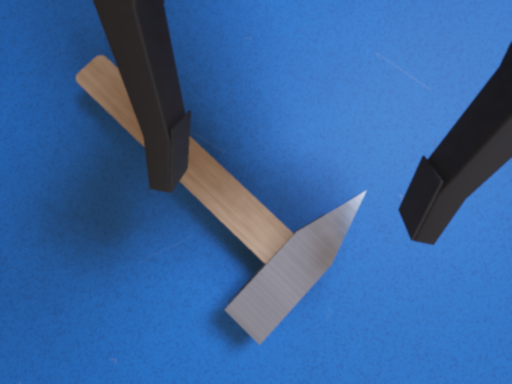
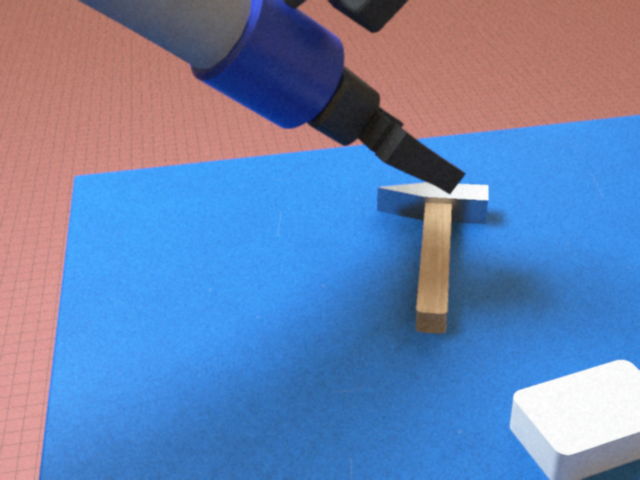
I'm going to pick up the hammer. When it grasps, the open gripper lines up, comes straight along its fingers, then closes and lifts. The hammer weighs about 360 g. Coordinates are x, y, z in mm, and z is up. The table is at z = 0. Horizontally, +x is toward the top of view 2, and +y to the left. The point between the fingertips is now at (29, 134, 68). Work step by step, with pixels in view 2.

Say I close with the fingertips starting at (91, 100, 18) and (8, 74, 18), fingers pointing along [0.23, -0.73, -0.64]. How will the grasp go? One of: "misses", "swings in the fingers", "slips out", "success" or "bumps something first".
Open fingertips: (452, 172) and (498, 221)
Their height above the table: 18 mm
Way in: clear.
The fingers overlap it by 20 mm from their tips.
Width at the pads: 37 mm
Once gripped, the pads press on it head-on.
Weight: about 360 g
Center of mass: (441, 207)
The pads can hold that.
Answer: success
